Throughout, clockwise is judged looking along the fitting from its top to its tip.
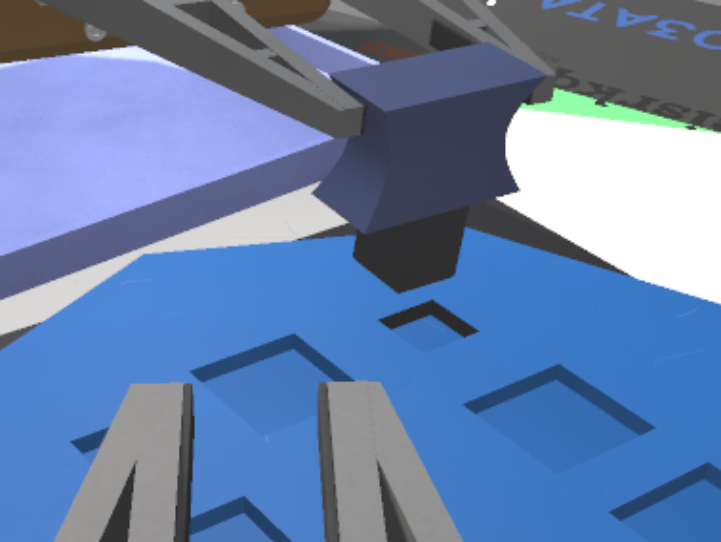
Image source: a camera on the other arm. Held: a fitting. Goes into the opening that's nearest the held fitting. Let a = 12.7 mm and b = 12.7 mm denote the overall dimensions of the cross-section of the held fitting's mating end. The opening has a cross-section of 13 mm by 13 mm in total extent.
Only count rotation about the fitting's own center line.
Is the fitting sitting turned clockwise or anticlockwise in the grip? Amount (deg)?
Anticlockwise, 5.9 degrees
